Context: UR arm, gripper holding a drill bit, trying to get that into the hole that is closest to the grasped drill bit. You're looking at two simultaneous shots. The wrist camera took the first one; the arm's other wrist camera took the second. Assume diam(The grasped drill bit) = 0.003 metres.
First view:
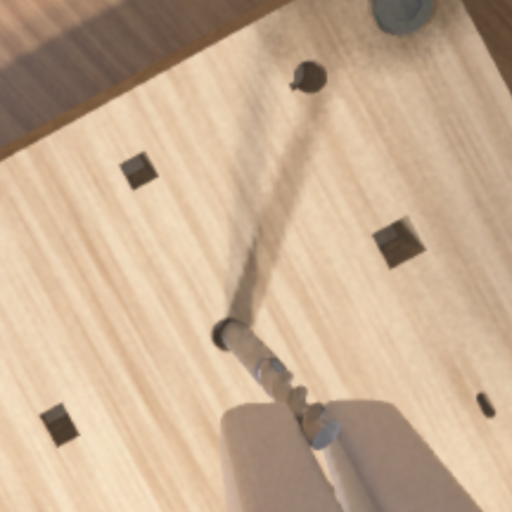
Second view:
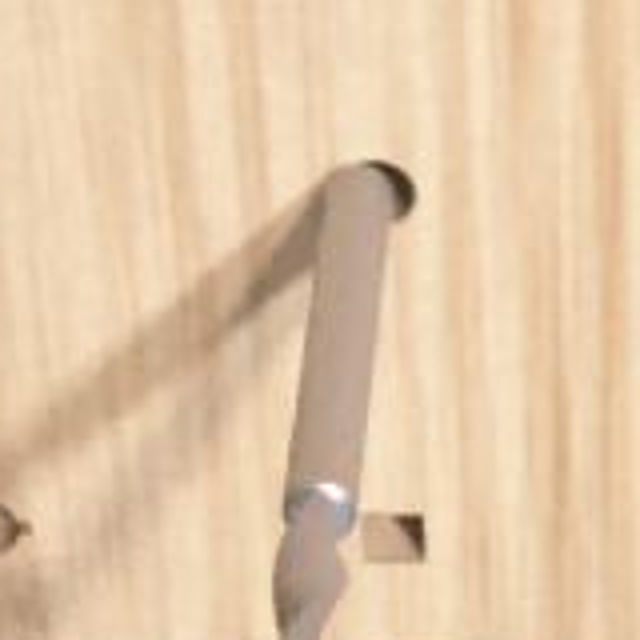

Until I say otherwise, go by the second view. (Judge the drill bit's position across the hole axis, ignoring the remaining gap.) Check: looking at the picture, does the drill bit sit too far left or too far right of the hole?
Too far left

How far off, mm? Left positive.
1 mm
